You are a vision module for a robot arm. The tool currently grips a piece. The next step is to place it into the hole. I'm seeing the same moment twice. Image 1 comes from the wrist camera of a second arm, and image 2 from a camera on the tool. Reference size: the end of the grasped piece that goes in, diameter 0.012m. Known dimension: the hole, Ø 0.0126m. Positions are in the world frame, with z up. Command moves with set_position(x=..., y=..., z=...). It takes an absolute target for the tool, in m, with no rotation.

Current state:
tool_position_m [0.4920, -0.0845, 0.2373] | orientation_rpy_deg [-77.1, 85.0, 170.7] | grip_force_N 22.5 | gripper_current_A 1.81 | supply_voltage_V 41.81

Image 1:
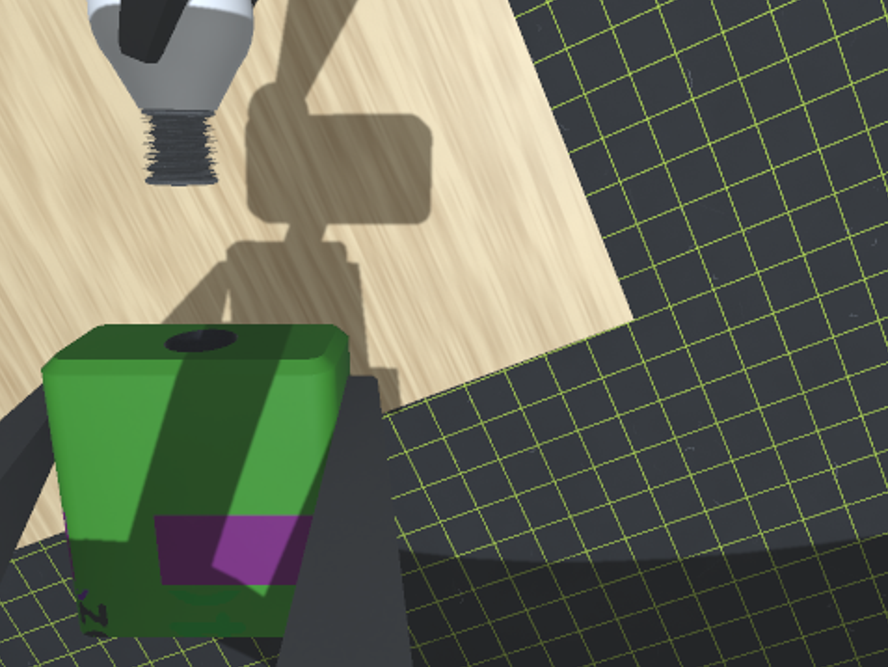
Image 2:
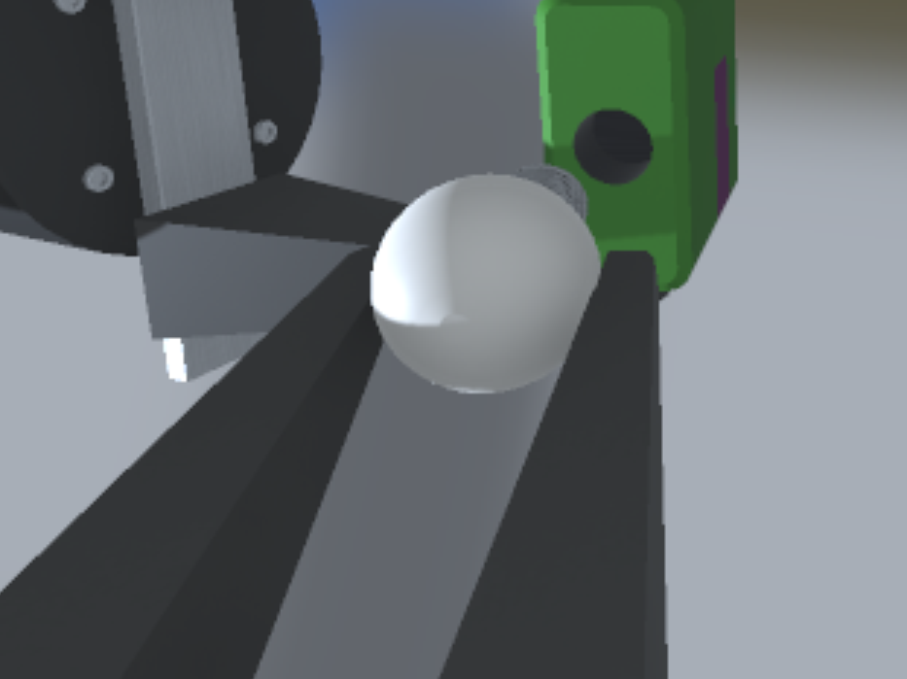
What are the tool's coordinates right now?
[0.4920, -0.0845, 0.2373]
